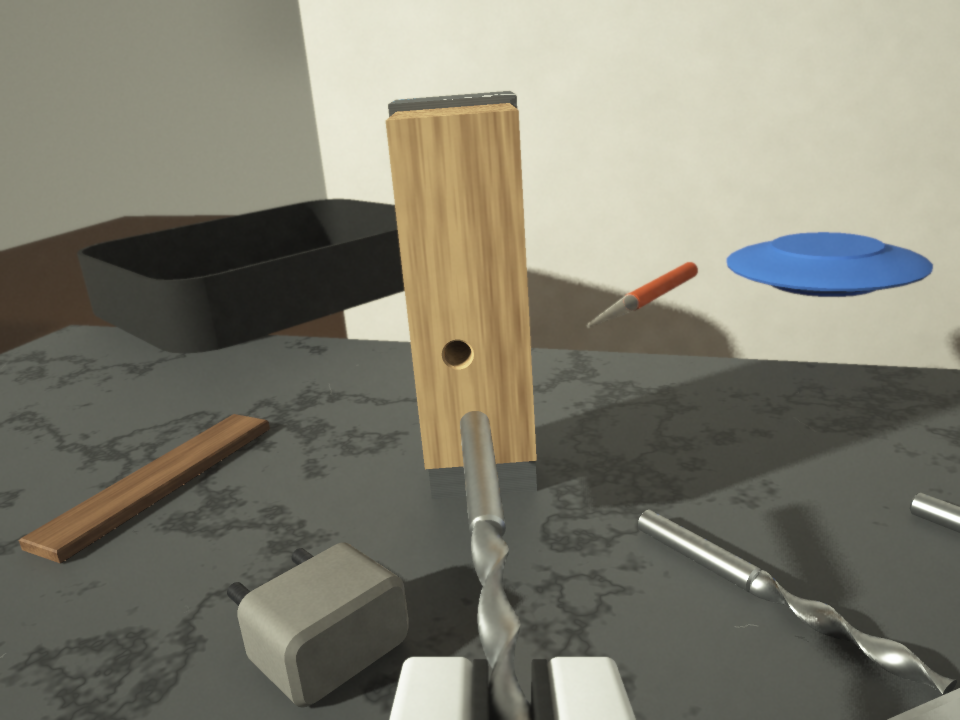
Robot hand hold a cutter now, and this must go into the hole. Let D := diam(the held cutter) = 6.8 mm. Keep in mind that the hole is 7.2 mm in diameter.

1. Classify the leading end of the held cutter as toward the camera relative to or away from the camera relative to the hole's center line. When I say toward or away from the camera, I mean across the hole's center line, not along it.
away
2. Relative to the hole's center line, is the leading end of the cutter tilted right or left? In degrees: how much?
left, 2°
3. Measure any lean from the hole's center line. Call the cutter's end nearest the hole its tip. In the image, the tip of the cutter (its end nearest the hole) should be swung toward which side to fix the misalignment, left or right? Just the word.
right
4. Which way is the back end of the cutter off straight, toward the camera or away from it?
Away from the camera, by 6°.
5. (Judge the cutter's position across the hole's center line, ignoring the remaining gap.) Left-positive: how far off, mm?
-4 mm
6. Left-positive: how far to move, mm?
4 mm
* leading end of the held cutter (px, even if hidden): (474, 421)
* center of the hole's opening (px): (457, 354)
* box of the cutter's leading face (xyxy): [462, 411, 486, 431]
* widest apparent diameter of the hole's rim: 28 px
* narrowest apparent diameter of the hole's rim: 26 px
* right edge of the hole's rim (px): (471, 354)
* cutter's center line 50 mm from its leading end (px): (493, 578)
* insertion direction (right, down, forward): [-0.03, -0.37, 0.93]
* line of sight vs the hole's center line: 21°
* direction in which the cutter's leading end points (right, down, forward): [-0.07, -0.46, 0.88]
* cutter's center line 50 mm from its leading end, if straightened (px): (480, 553)
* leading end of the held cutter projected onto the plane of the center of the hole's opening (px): (472, 379)
